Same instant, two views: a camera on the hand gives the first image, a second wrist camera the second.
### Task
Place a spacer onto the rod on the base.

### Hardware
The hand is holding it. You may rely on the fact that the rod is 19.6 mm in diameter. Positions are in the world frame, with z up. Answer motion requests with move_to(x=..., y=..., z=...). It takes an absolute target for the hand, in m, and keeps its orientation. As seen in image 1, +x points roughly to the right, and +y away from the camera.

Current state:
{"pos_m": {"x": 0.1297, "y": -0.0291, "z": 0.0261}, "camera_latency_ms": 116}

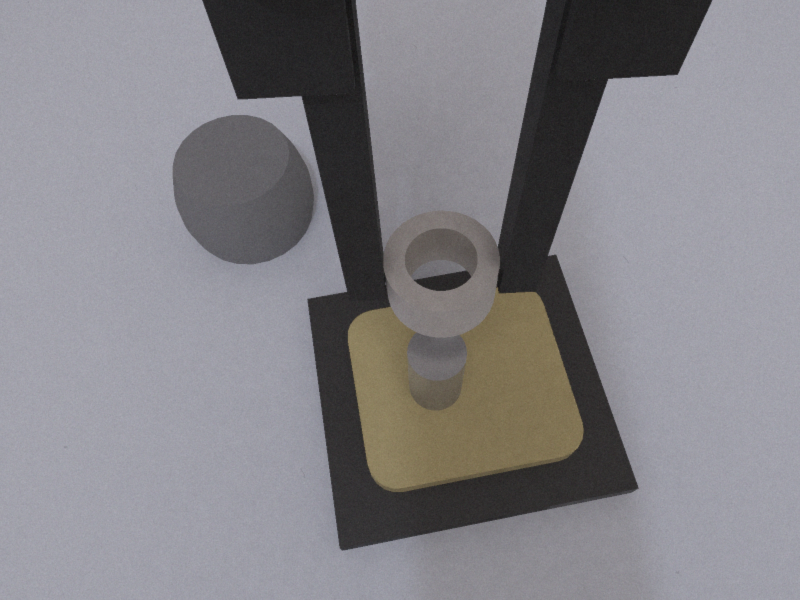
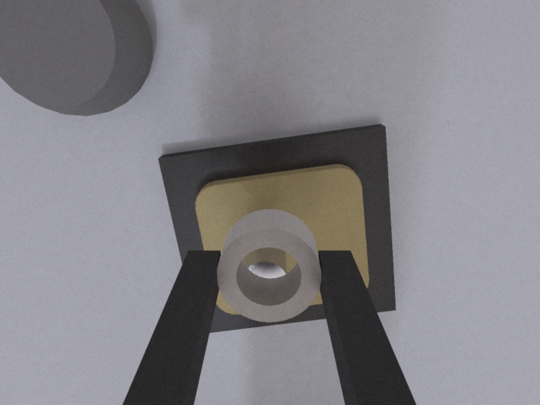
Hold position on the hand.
move_to(x=0.1297, y=-0.0291, z=0.0261)

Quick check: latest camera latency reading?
116 ms

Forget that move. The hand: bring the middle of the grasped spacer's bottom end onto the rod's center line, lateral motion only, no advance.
move_to(x=0.1276, y=-0.0475, z=0.0261)
